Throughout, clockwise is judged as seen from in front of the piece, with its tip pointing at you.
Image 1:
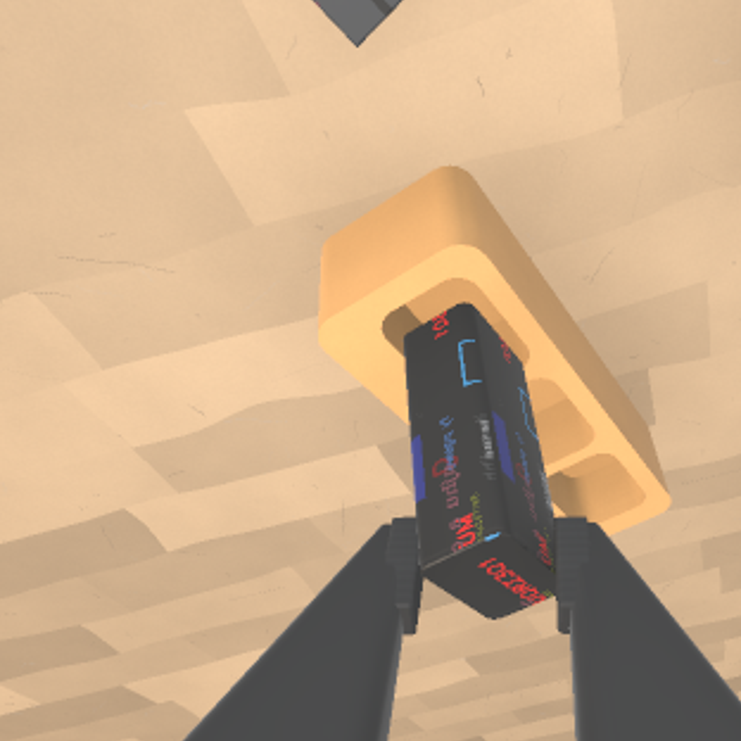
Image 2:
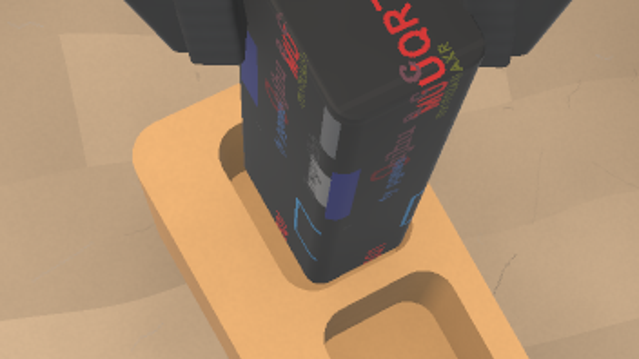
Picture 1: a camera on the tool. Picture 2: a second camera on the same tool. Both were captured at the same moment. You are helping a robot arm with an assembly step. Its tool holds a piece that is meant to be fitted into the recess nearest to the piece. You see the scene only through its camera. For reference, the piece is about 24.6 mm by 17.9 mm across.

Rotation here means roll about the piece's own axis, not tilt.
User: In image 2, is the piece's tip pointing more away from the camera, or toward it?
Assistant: away

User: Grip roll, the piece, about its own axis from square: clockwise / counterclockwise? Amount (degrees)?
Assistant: clockwise, 30°

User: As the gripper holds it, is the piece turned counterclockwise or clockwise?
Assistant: clockwise
